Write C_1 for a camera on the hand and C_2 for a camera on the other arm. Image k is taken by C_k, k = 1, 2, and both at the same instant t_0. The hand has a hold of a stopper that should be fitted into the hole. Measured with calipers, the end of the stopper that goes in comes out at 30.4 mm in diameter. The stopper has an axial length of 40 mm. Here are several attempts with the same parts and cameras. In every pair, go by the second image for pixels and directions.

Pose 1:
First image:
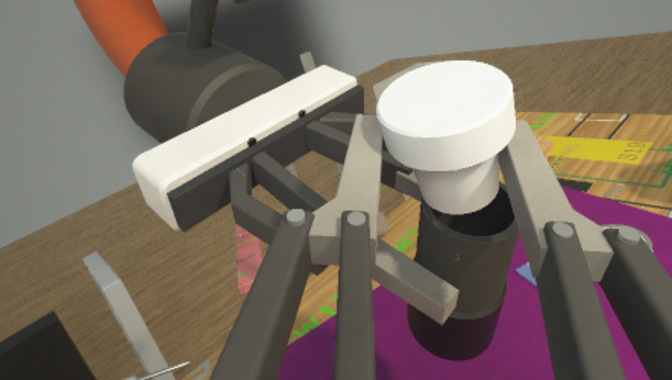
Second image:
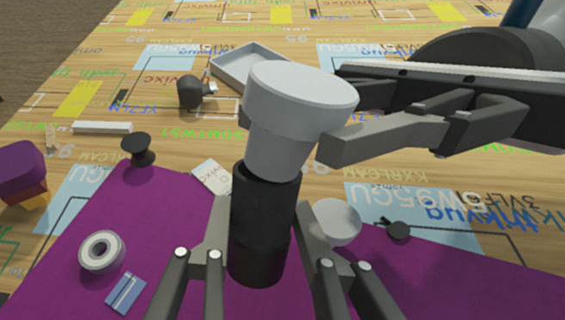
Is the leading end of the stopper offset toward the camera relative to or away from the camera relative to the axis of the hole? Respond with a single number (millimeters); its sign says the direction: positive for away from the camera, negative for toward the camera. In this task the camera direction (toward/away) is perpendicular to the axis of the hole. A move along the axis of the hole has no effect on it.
-5.3
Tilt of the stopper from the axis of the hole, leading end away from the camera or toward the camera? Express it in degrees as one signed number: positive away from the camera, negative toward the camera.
+10

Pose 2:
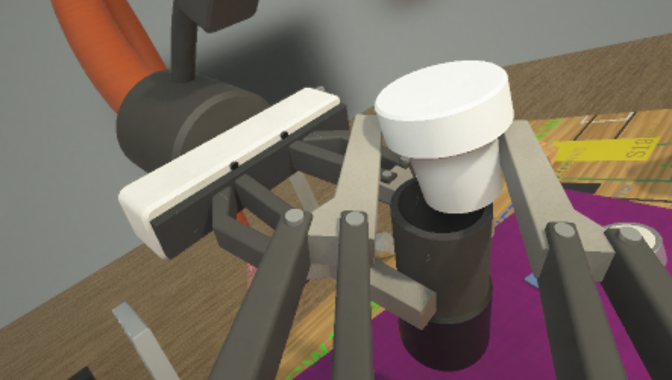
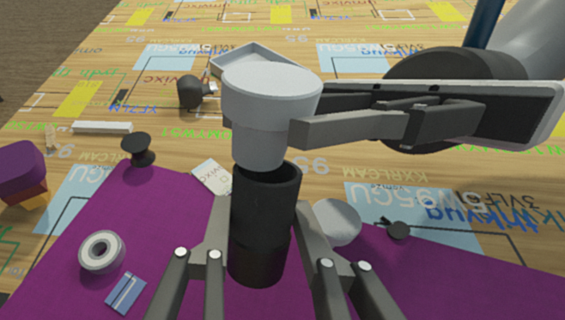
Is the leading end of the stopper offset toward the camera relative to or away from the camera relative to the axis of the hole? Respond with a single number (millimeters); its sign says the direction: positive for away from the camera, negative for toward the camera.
+5.1
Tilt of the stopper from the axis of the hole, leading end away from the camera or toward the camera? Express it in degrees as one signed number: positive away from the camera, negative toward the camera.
+11

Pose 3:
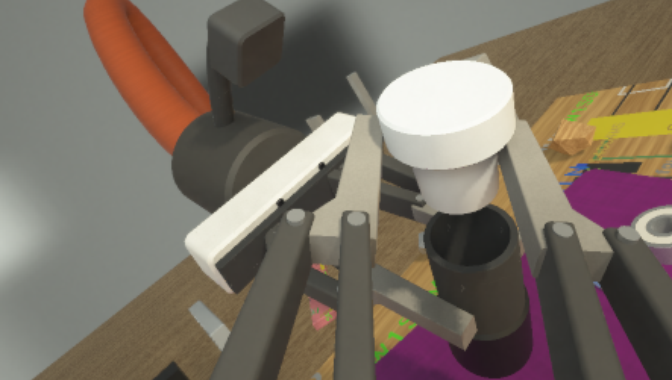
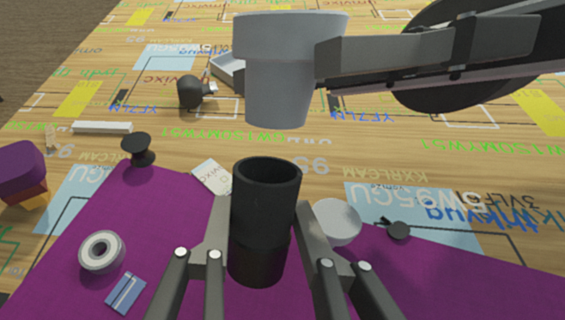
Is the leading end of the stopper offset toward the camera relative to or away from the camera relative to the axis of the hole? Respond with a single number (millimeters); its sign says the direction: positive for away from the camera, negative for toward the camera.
-0.2
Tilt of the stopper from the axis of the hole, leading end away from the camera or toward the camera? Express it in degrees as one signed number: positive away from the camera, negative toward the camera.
0

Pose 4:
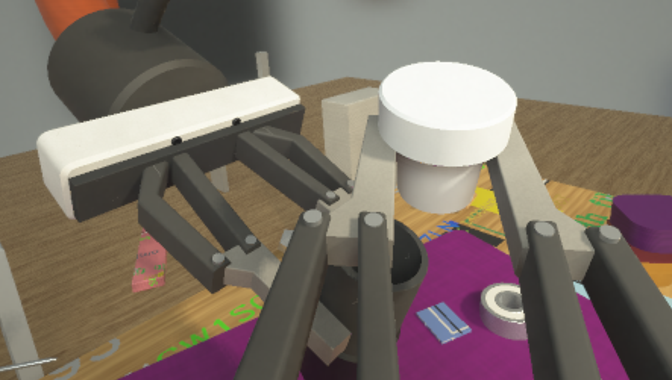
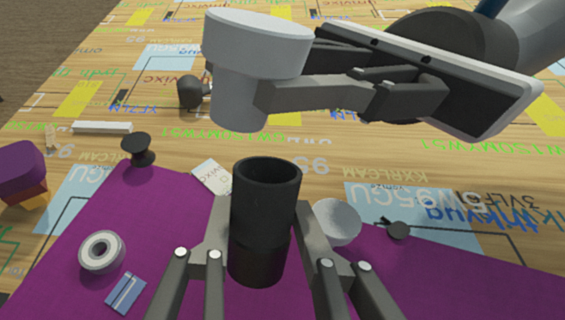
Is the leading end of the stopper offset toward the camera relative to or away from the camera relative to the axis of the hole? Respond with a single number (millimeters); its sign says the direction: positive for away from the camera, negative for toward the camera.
+2.4
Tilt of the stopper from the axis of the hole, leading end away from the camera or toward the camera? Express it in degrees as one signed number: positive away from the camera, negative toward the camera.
+9

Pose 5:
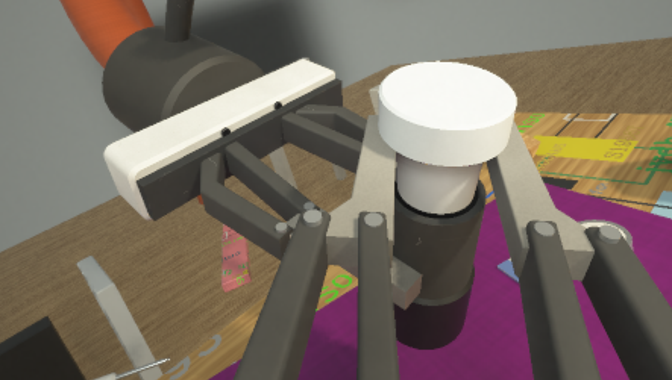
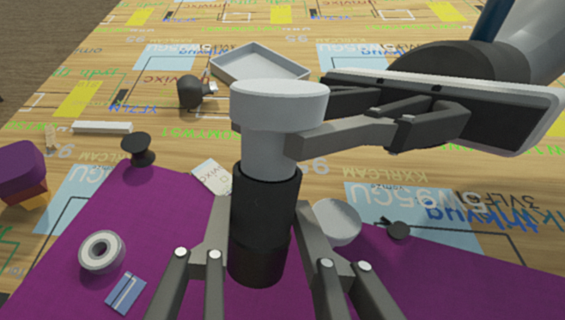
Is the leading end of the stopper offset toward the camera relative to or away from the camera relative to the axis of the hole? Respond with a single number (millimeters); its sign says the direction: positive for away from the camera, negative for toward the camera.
0.0
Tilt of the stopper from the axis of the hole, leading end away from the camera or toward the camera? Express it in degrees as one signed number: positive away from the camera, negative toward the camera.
0
